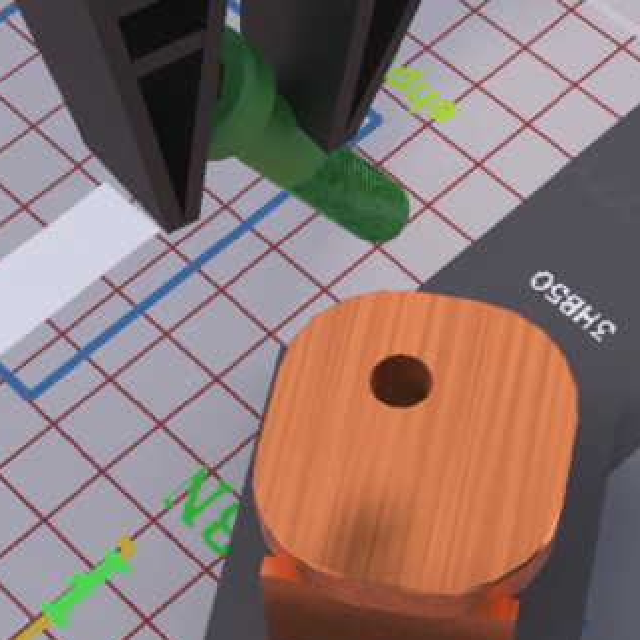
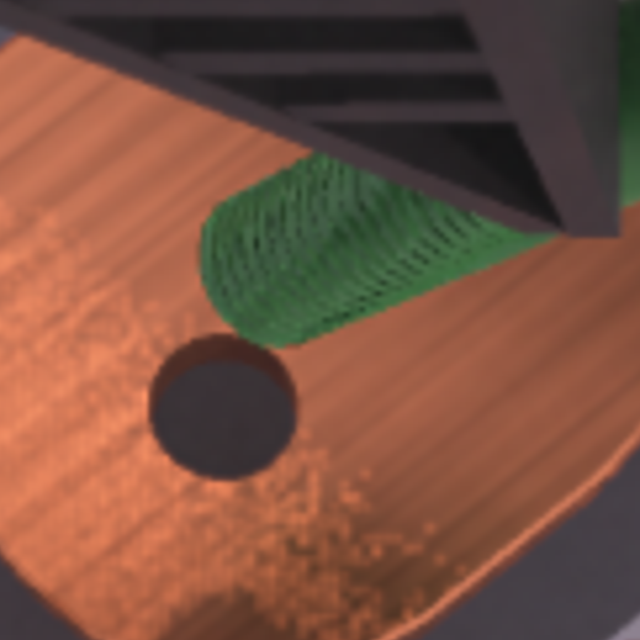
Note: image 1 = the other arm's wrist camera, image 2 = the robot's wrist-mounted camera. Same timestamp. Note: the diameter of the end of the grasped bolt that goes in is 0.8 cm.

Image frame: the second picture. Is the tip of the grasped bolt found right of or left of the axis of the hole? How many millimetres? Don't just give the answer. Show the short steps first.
Tip at (267, 270), hole at (223, 407)
Gap along the axis ≈ 38.9 mm
Pushed straight in, it lands at (268, 429)
Its miss has a component of 45.5 px right
Scale that way ≈ 17.19 px/mm
Offset = 45.5 / 17.19 = 2.6 mm
Final answer: right, 2.6 mm

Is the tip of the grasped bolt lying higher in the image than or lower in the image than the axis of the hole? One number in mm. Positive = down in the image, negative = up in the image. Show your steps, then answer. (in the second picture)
Tip at (267, 270), hole at (223, 407)
Gap along the axis ≈ 38.9 mm
Pushed straight in, it lands at (268, 429)
Its miss has a component of 21.2 px down in the image
Scale that way ≈ 16.74 px/mm
Offset = 21.2 / 16.74 = 1.3 mm
Final answer: 1.3

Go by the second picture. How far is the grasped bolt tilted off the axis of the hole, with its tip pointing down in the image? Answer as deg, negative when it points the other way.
2

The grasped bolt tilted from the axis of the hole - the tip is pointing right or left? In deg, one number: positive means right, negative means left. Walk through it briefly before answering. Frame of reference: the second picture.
Tip at (267, 270)
30 mm back along its center line: (630, 101)
If it were straight, that would be at (265, 85)
The difference has a component of 370.6 px right
At about 24.93 px/mm, that's 370.6 / 24.93 = 14.9 mm
Its top leans asin(14.9 / 30) = 30° that way, so its tip points left
Final answer: -30
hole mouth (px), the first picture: (401, 381)
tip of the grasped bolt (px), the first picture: (380, 212)
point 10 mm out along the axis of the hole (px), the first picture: (401, 341)
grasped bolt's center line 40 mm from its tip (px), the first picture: (234, 110)
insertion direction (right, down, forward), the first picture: [0.03, 0.44, 0.90]
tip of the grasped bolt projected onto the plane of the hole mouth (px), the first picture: (380, 385)

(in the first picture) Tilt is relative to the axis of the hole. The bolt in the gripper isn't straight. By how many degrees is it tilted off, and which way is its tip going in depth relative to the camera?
22°, tip away from the camera

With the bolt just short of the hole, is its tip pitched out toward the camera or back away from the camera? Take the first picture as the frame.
Back away from the camera
